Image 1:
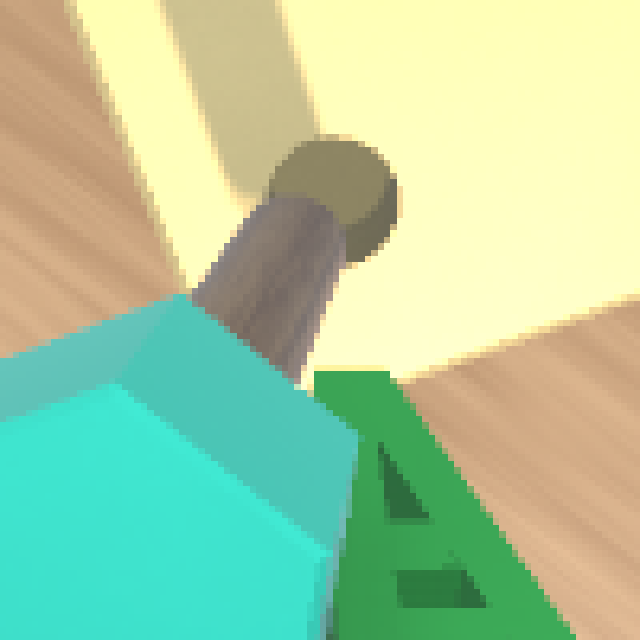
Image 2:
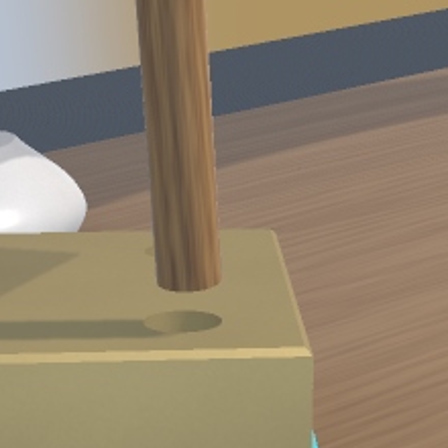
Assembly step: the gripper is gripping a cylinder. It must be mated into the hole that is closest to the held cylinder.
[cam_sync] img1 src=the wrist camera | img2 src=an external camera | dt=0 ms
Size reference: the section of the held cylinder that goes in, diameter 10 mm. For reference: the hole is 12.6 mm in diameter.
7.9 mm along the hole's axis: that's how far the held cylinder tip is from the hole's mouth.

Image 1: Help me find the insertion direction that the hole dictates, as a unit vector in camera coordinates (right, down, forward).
[0.05, -0.28, 0.96]

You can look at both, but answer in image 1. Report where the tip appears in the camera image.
(291, 249)

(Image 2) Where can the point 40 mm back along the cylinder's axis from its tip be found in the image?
(171, 22)

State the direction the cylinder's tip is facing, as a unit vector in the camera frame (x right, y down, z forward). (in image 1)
[0.16, -0.27, 0.95]

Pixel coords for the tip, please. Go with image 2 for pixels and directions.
(189, 280)

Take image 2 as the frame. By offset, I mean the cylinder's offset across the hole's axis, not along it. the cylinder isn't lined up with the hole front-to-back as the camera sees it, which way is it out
forward, toward the camera

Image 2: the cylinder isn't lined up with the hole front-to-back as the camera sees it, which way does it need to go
back, away from the camera

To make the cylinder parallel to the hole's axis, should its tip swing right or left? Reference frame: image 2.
left

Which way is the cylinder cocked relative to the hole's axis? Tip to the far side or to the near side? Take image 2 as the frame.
far side

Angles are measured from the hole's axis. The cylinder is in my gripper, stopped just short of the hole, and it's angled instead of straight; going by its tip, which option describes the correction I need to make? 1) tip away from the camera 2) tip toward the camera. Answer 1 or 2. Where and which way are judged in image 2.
2

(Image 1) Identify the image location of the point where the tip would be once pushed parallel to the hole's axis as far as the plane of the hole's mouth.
(290, 231)

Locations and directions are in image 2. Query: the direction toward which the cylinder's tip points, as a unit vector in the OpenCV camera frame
[0.03, 0.92, 0.39]

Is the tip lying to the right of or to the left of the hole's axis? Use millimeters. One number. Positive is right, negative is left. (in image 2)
1.2

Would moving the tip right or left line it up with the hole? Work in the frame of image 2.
left

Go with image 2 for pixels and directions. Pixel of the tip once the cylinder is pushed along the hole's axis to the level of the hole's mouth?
(190, 329)

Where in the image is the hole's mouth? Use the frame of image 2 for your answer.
(182, 321)

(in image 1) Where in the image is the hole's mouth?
(333, 203)

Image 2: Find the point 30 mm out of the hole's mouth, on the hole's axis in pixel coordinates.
(178, 132)

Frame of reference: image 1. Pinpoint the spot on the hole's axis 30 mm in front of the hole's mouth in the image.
(344, 275)

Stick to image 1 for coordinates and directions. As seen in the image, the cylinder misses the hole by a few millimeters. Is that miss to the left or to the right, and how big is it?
To the left, 3.9 mm

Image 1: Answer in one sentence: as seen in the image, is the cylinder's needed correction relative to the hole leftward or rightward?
Its needed correction is rightward.
